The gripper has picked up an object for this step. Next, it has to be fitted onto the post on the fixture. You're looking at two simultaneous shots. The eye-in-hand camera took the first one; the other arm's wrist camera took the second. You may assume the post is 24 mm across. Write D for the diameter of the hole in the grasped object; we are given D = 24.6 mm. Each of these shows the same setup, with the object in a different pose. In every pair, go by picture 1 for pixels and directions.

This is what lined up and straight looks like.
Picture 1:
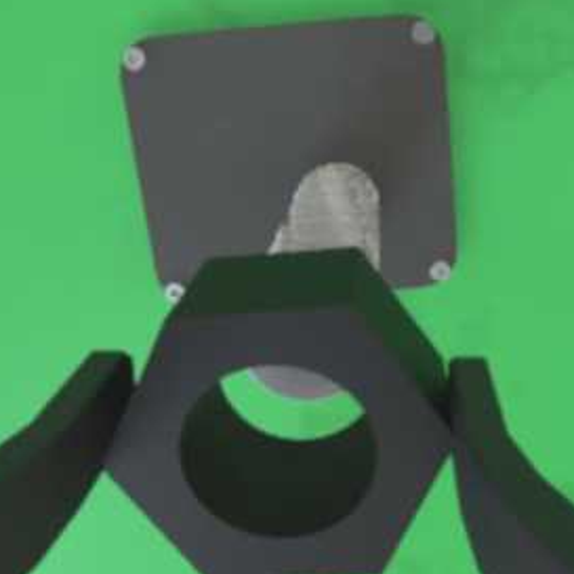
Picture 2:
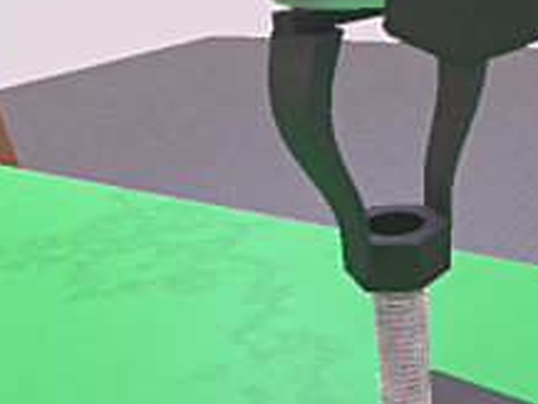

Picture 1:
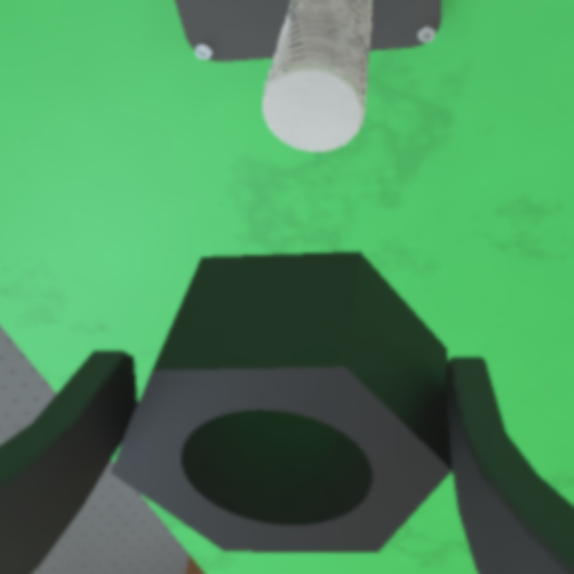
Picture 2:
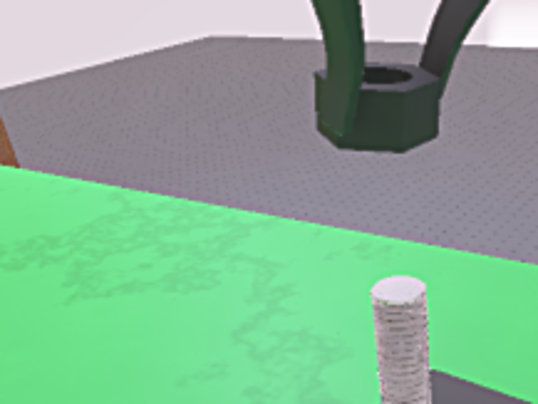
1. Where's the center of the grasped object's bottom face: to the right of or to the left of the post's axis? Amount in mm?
Right, 5 mm
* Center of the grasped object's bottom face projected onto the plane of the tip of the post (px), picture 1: [333, 117]
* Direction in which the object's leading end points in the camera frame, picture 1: [0.05, -0.55, 0.84]
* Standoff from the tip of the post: 65 mm
